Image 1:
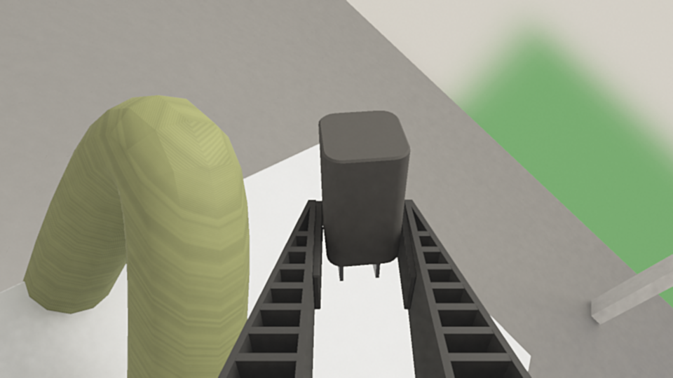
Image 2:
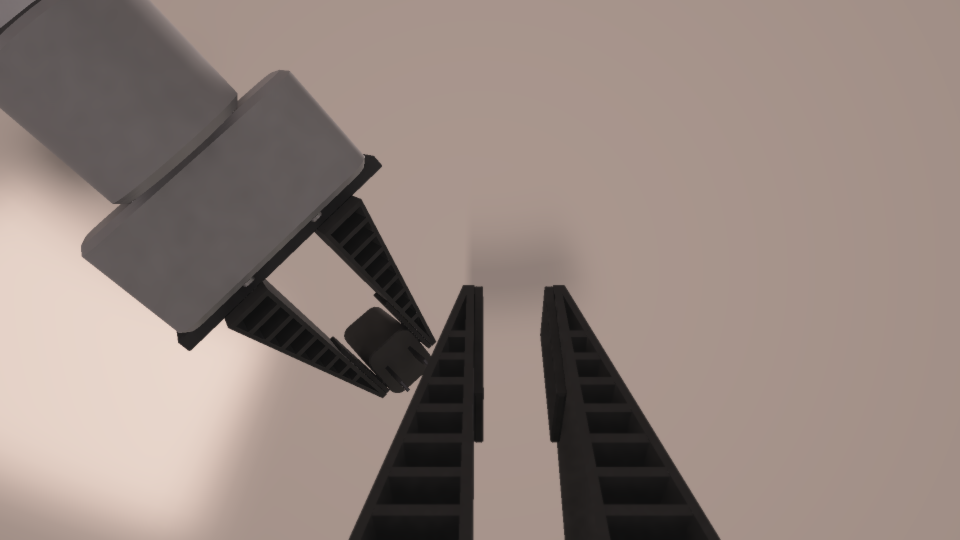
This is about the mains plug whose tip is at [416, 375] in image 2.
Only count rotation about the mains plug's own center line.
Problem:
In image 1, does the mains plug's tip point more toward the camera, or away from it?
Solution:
Away

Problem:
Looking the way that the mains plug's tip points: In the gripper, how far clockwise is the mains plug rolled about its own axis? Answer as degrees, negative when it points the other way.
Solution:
-6

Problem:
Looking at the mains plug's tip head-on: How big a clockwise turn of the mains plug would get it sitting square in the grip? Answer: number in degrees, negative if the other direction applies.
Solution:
-6
